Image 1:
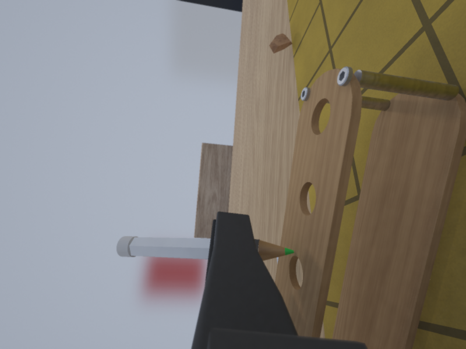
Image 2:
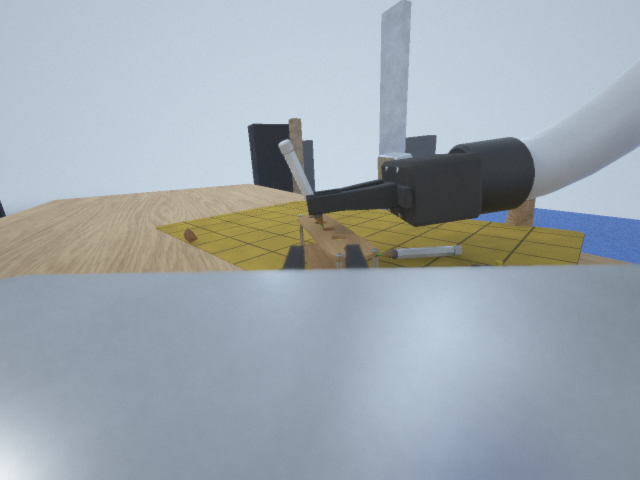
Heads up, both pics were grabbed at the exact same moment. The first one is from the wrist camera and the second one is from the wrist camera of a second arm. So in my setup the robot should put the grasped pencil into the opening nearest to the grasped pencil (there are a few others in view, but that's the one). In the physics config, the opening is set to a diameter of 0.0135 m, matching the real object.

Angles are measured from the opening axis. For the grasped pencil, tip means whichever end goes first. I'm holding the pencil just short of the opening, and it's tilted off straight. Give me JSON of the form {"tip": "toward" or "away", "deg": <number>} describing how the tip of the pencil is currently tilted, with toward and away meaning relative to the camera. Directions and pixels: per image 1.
{"tip": "toward", "deg": 26}

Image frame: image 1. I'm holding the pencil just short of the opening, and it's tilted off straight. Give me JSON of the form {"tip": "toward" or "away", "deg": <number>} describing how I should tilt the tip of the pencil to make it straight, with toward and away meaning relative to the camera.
{"tip": "away", "deg": 26}

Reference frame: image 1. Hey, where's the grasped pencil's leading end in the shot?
x=293, y=251

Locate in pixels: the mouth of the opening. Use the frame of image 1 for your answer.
x=295, y=272

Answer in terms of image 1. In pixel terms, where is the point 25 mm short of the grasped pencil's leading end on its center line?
x=238, y=249

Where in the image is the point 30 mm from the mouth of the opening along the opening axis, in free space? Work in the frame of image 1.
x=225, y=270

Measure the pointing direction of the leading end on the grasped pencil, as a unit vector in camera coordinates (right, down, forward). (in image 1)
[0.95, -0.06, -0.30]

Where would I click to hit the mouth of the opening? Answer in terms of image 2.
x=329, y=229

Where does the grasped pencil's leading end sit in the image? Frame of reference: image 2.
x=323, y=227

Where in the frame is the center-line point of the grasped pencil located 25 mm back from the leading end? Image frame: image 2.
x=314, y=207

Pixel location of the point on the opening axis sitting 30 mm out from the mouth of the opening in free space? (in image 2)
x=327, y=198

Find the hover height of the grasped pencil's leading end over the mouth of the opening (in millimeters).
0.4 mm

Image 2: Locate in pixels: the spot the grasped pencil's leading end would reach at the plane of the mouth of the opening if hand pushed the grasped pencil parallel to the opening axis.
x=323, y=227

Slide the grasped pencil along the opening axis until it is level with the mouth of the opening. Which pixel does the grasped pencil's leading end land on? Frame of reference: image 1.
x=294, y=251
